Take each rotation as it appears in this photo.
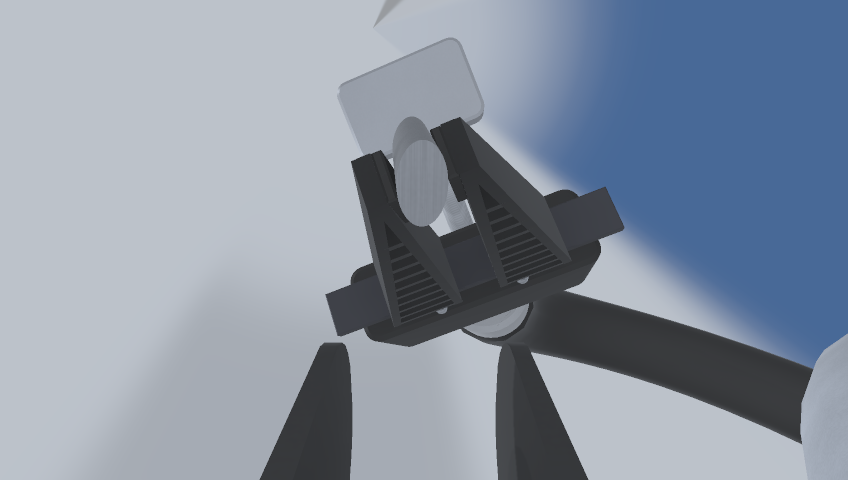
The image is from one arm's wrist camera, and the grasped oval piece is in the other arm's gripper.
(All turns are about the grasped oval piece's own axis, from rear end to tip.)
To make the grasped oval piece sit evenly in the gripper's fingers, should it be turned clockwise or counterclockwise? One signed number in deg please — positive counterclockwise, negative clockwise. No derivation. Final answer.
22
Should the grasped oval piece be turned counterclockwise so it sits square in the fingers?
yes
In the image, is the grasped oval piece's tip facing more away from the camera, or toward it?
toward
